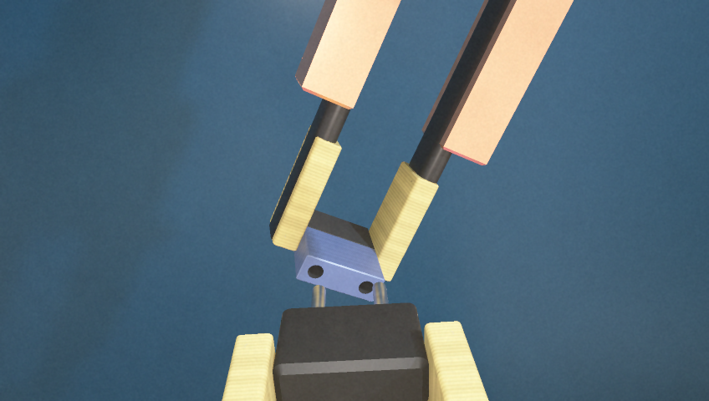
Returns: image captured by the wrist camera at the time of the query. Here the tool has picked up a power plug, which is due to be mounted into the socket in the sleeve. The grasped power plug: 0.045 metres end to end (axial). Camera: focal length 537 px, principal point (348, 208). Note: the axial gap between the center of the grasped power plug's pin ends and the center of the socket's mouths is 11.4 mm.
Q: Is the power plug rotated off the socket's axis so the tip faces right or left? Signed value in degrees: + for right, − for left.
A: +6
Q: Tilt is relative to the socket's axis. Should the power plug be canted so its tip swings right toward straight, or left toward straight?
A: Left
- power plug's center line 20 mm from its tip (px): (350, 327)
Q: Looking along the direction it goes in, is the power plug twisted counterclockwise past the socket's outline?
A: Yes.
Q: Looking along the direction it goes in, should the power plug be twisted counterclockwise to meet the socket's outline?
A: No.
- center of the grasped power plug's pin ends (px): (349, 288)
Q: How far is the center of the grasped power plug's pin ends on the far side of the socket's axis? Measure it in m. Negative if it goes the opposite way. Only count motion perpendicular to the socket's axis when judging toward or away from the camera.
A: -0.0043
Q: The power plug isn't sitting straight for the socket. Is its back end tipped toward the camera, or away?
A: Toward
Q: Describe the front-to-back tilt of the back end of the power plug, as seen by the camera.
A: Leaning toward the camera
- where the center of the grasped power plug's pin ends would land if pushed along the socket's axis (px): (344, 268)
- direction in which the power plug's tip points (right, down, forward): [-0.01, -0.41, 0.91]
